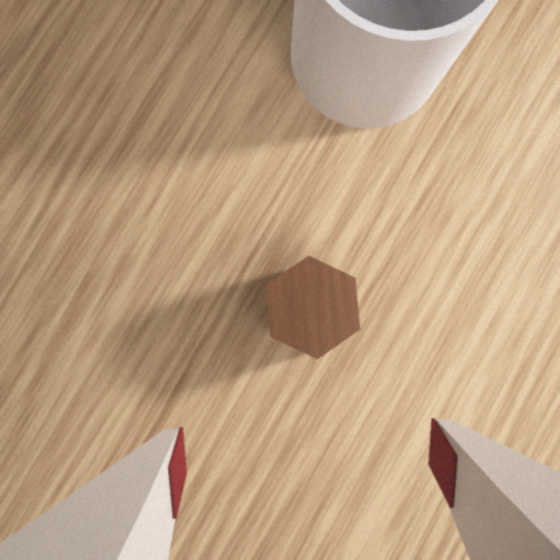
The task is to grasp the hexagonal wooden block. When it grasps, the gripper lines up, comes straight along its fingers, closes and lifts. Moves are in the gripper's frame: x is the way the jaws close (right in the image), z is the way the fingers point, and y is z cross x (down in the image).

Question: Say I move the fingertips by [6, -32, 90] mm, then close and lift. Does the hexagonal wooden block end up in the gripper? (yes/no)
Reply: yes

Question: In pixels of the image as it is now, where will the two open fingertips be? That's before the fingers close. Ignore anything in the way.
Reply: [223, 265] and [382, 260]

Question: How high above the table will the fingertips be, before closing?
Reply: 33 mm

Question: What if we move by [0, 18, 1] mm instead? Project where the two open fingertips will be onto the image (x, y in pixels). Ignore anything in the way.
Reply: [190, 501] and [424, 492]
